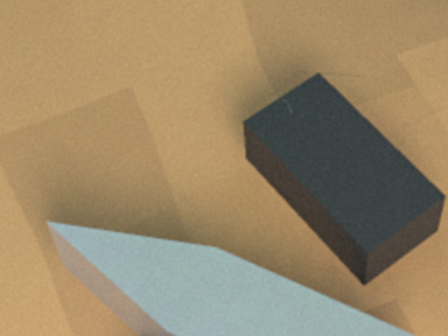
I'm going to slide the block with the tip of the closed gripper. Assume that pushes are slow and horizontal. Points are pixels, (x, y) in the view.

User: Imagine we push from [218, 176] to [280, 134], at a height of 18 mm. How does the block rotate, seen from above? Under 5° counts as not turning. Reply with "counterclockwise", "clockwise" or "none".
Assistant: clockwise
